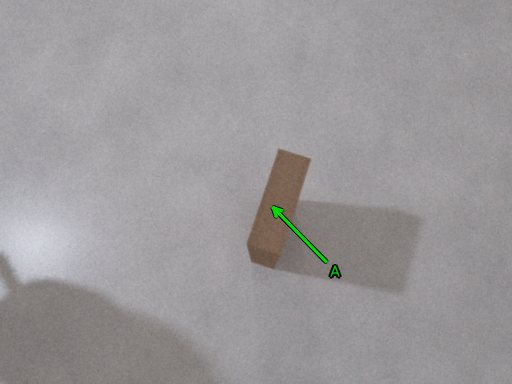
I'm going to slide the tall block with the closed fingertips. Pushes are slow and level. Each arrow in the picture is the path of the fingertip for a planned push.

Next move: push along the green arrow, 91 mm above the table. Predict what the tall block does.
It starts to tip over.

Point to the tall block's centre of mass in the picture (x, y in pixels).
(275, 219)
